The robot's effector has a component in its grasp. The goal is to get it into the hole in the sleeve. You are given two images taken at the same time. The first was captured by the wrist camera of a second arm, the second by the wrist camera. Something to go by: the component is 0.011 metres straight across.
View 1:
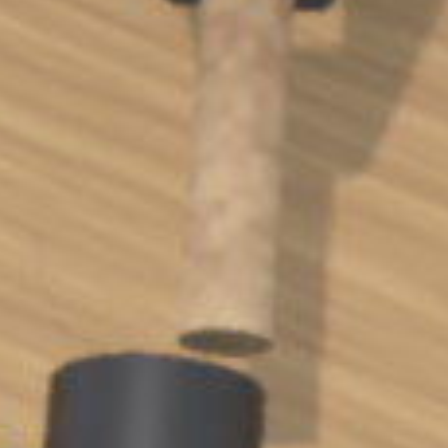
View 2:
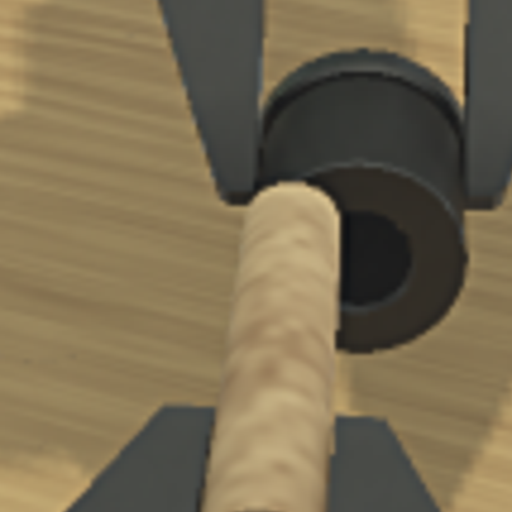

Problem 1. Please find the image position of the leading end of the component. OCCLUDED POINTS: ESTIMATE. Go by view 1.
(224, 343)
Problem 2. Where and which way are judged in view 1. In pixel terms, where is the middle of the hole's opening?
(157, 386)
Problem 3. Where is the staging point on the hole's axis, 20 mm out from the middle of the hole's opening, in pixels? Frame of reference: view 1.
(170, 225)
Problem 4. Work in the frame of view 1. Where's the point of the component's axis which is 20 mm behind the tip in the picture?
(235, 176)
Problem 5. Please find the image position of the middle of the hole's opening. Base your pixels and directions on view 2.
(357, 262)
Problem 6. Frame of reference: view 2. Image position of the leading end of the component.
(292, 228)
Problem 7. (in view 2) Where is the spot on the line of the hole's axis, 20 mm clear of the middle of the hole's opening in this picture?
(354, 353)
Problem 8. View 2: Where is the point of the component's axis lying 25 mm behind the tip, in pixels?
(281, 338)
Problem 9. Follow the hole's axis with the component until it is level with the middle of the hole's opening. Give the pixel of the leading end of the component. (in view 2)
(293, 212)
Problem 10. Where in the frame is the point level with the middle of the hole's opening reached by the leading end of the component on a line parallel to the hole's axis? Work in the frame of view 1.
(222, 374)
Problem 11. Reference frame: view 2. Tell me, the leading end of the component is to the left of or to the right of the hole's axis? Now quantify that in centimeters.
0.78 cm left
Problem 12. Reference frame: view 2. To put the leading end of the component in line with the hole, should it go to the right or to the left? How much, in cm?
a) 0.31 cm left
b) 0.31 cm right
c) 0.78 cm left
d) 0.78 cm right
d
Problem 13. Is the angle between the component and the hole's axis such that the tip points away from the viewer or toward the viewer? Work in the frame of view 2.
away
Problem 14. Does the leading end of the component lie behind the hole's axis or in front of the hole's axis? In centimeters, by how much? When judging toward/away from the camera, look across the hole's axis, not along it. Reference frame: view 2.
0.60 cm in front
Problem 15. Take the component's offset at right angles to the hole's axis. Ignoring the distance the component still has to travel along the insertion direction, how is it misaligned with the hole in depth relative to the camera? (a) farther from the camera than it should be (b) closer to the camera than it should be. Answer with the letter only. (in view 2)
b
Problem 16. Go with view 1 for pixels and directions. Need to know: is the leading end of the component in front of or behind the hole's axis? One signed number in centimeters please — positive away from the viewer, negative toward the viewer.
-0.65
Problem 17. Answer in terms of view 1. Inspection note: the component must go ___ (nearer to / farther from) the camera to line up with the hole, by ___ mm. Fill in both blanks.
Farther from, 6.5 mm
